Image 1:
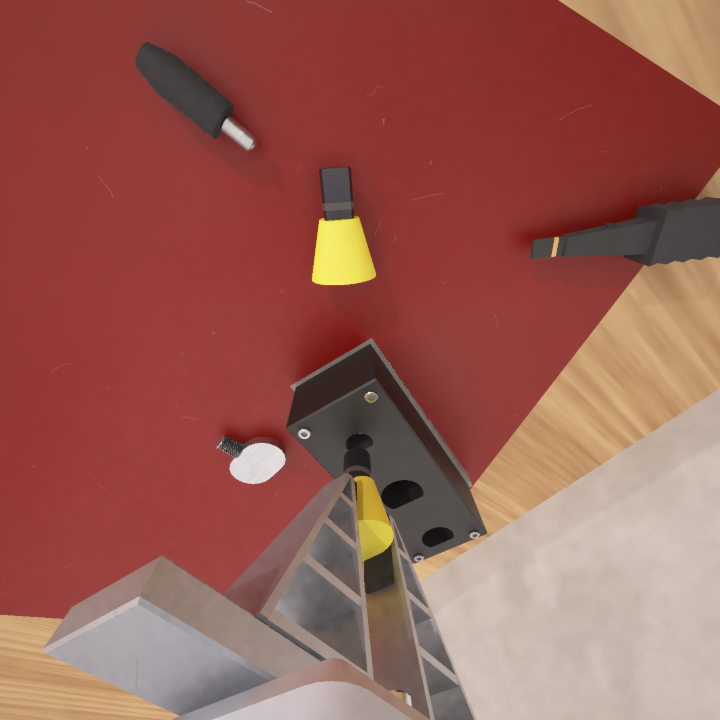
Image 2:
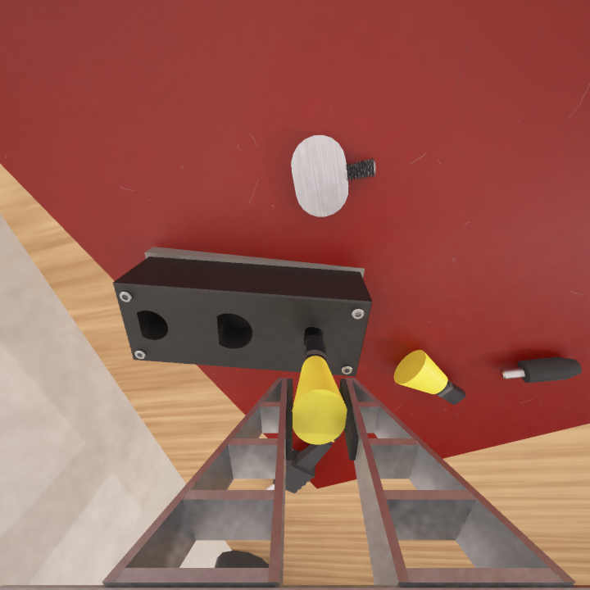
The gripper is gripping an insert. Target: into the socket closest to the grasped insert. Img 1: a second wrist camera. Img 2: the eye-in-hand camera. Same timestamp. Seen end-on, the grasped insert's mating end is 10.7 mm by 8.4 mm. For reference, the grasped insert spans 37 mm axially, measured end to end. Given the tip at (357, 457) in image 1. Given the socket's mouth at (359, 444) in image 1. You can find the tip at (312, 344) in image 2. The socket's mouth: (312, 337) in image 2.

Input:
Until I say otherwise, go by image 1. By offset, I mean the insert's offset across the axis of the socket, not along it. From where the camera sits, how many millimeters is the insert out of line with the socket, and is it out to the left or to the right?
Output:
1.2 mm, to the left

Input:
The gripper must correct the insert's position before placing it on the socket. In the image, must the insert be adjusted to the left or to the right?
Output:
To the right
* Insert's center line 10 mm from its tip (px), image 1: (357, 475)
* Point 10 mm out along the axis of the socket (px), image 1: (360, 461)
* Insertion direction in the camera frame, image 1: [-0.04, -0.45, 0.89]
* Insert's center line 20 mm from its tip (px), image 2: (315, 378)
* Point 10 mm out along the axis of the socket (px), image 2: (312, 352)
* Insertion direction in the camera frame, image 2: [0.04, -0.46, 0.89]
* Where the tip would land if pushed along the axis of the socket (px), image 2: (312, 335)
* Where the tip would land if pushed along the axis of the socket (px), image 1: (356, 445)

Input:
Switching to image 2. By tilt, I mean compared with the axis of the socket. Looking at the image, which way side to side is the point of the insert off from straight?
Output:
Left
